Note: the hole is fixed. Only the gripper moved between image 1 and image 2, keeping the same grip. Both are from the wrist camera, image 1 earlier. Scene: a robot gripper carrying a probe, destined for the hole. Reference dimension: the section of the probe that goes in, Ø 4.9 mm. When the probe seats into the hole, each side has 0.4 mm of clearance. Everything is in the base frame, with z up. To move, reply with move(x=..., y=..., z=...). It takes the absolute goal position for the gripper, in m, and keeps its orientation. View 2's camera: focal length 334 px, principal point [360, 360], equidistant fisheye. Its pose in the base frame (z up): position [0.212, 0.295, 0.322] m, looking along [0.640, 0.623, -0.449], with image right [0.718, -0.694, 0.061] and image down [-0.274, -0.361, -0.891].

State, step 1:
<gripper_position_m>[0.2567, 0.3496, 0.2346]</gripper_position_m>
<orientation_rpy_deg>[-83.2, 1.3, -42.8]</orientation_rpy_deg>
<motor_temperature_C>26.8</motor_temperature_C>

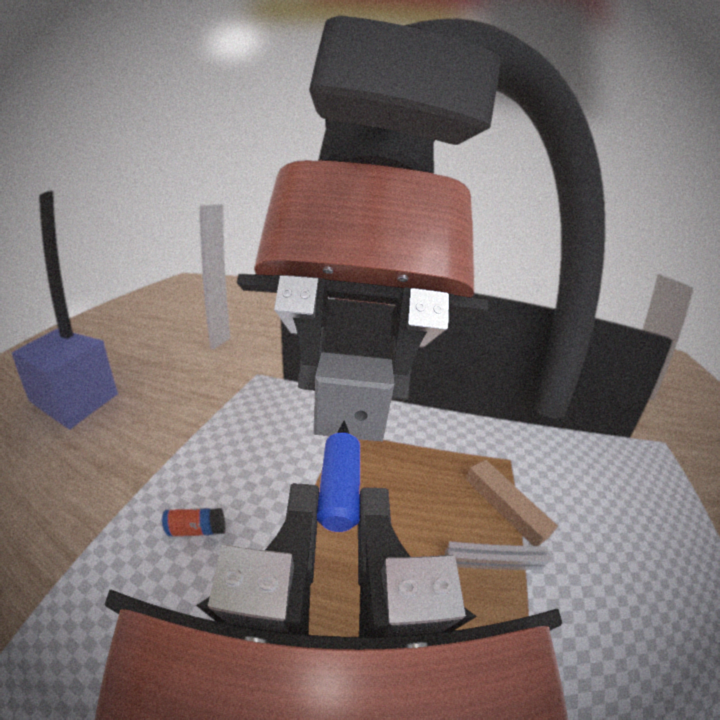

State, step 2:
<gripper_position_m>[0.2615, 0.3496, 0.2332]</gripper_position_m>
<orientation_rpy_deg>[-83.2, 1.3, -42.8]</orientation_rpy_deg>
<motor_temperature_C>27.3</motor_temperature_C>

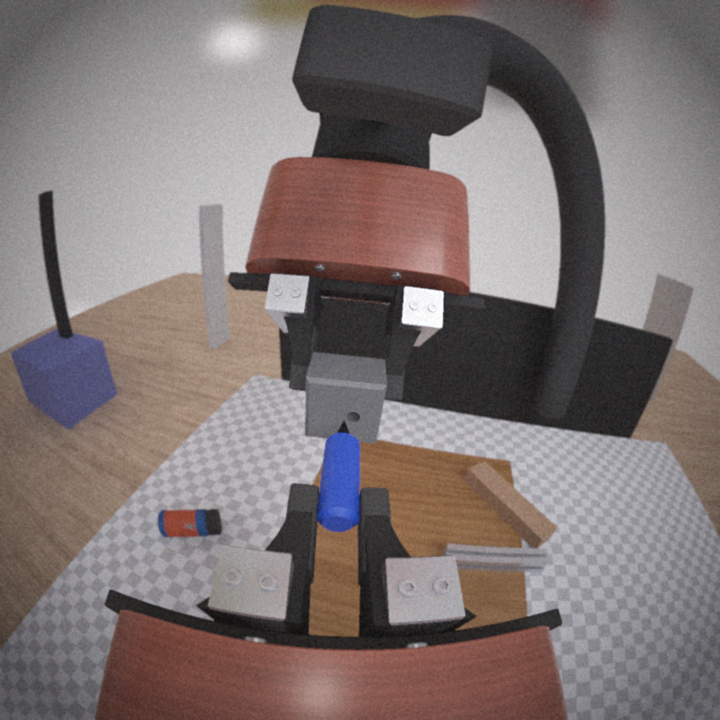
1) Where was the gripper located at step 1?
[0.2567, 0.3496, 0.2346]
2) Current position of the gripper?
[0.2615, 0.3496, 0.2332]
